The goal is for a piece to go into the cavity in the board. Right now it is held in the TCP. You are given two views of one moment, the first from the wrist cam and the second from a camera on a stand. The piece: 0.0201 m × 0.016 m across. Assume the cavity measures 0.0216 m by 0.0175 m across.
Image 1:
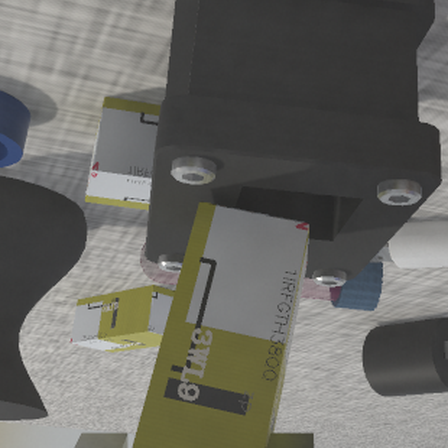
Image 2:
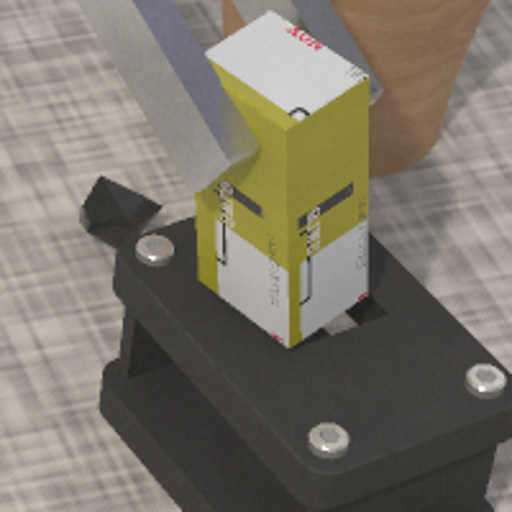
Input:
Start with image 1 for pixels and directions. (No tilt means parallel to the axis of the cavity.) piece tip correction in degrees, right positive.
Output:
-9
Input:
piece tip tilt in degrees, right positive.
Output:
9
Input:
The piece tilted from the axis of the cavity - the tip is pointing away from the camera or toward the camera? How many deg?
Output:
away, 1 deg
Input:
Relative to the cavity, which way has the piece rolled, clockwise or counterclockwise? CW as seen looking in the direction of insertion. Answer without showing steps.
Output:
counterclockwise
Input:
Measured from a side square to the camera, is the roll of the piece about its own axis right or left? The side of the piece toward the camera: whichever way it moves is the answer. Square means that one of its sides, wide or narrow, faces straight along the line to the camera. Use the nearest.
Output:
left
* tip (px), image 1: x=256, y=234
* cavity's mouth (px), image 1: x=290, y=215
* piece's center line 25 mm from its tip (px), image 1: x=215, y=409
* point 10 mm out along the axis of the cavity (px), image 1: x=287, y=282
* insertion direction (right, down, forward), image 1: [0.05, -0.86, 0.51]
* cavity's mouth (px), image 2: x=301, y=289
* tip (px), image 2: x=282, y=288
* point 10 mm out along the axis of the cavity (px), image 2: x=309, y=239
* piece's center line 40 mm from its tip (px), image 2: x=278, y=94
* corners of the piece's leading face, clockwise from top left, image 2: x=198, y=281, x=275, y=229, x=367, y=296, x=289, y=350
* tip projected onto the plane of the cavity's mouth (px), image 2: x=279, y=303
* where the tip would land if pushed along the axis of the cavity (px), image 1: x=257, y=215
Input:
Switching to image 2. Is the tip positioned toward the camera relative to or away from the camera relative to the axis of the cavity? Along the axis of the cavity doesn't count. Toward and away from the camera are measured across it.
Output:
toward
